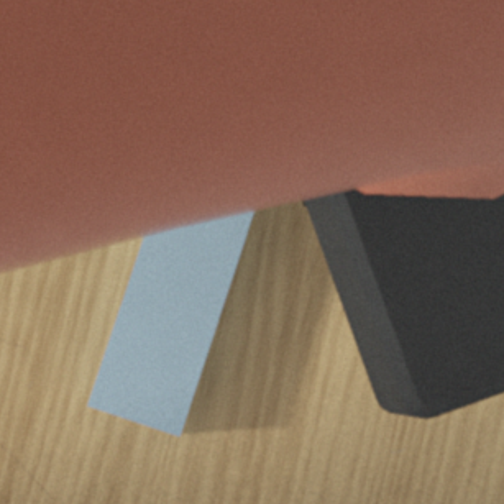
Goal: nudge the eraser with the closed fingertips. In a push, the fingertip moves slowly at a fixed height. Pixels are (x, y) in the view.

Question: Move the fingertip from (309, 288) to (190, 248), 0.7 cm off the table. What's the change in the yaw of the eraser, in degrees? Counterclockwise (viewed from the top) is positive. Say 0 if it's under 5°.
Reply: 31
